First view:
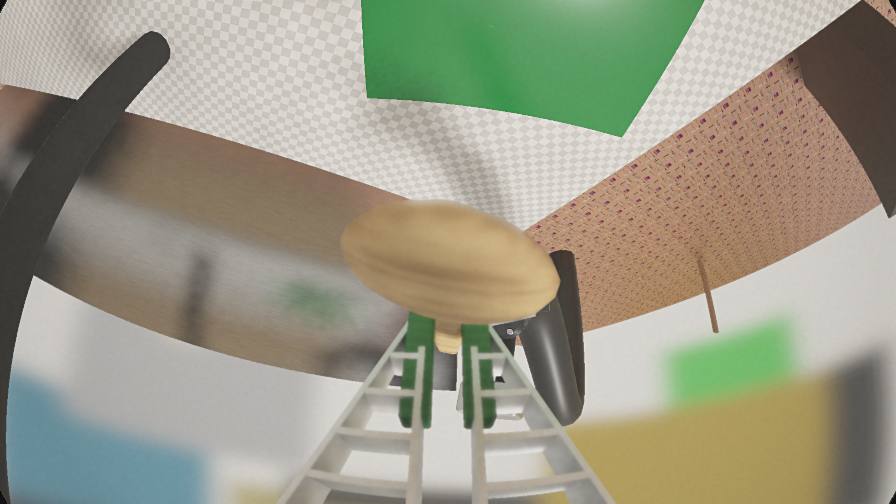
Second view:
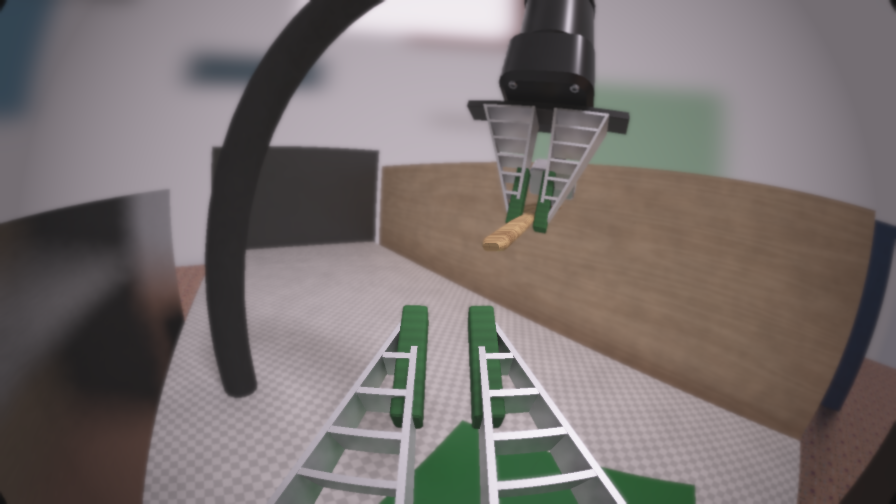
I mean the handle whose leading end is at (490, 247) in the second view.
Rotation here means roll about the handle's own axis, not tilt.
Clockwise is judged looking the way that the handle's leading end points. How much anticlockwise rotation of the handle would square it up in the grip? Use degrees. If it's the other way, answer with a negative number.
11
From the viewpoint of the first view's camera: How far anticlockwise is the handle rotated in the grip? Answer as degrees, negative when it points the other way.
-11
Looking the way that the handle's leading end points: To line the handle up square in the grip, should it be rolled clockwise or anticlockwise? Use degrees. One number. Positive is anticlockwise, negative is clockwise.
11
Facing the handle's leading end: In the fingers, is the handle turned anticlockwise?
Yes
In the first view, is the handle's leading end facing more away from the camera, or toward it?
Away
